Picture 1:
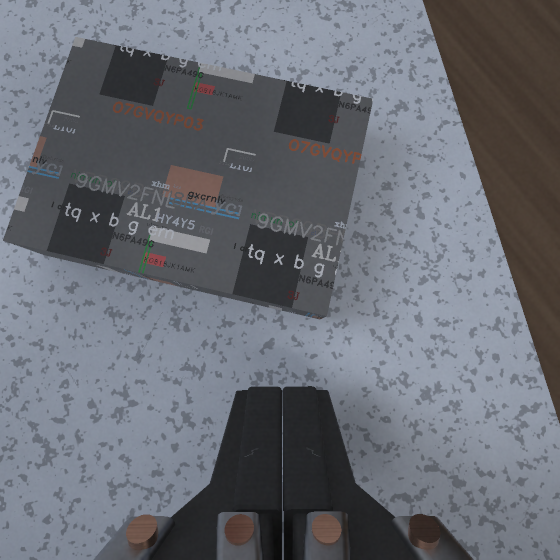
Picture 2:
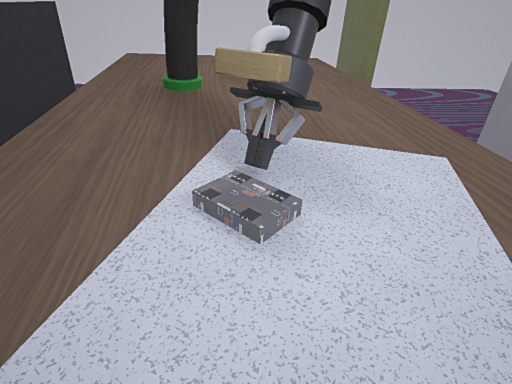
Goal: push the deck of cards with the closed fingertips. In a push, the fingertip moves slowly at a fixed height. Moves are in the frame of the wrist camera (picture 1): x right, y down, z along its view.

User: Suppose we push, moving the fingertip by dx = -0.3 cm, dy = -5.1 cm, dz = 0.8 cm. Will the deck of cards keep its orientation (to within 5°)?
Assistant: No.

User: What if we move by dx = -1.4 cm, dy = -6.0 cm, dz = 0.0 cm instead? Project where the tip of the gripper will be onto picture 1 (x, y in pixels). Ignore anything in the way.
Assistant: (228, 185)

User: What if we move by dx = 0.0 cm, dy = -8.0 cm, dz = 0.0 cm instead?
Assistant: (282, 106)
